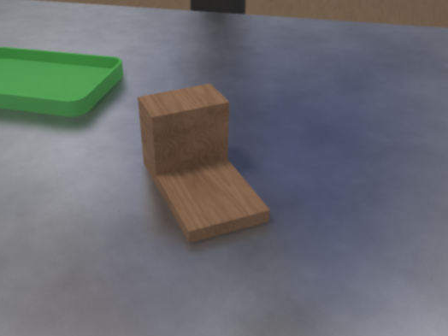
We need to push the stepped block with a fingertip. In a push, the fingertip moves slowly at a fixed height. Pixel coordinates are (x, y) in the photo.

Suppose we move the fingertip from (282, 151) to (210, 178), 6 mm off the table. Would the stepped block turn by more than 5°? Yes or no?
Yes
